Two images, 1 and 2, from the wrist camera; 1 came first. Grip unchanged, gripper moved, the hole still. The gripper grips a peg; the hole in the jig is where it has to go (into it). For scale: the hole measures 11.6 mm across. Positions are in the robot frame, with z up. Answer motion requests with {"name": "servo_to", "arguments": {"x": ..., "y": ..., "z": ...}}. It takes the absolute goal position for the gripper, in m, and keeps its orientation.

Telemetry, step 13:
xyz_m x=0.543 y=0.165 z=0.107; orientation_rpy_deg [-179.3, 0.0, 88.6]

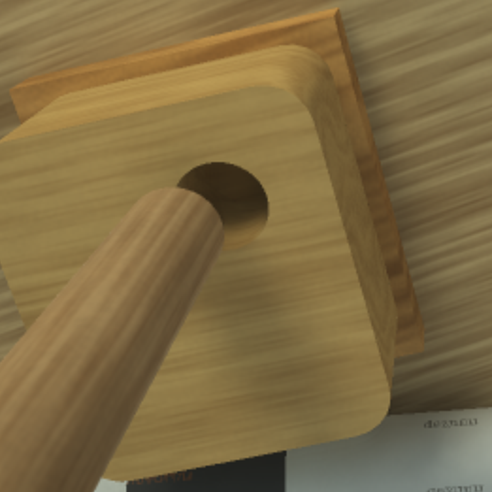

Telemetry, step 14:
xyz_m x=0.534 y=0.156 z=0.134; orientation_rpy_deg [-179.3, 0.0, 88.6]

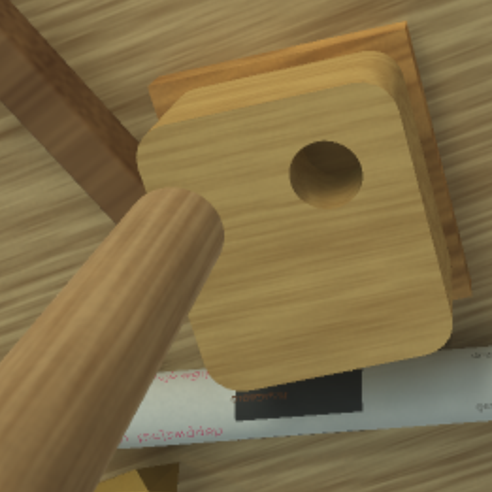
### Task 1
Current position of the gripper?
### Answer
x=0.534 y=0.156 z=0.134
